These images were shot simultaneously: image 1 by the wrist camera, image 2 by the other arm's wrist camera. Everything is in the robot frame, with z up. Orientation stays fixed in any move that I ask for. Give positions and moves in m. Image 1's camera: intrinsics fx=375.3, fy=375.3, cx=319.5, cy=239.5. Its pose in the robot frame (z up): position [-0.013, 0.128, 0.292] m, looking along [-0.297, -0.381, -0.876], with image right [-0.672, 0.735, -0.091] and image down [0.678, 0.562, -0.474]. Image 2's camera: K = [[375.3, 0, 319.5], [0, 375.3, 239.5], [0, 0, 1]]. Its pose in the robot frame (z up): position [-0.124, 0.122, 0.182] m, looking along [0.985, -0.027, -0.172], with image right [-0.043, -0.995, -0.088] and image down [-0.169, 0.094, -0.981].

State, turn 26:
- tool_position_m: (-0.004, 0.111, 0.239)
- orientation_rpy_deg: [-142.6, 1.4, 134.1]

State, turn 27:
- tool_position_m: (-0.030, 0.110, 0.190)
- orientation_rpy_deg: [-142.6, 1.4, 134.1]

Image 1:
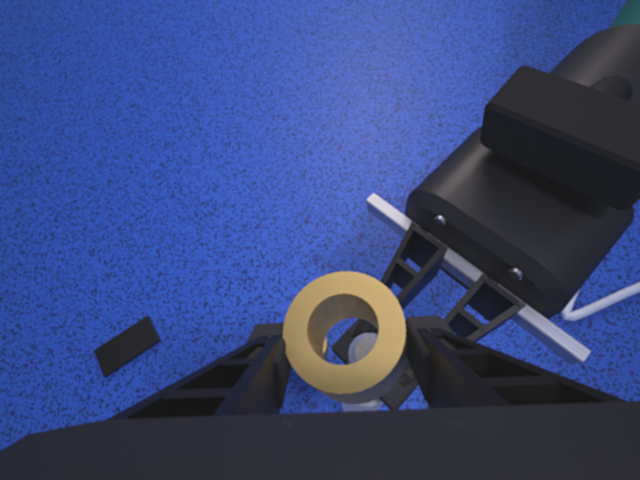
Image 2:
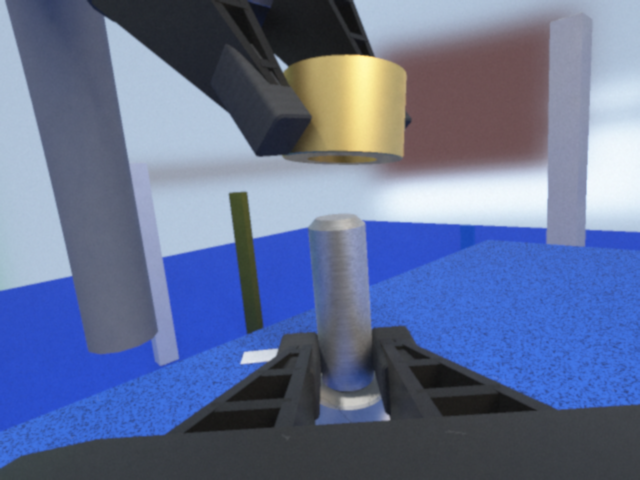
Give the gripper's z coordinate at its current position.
0.190 m
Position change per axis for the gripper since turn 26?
(-0.026, -0.001, -0.049)
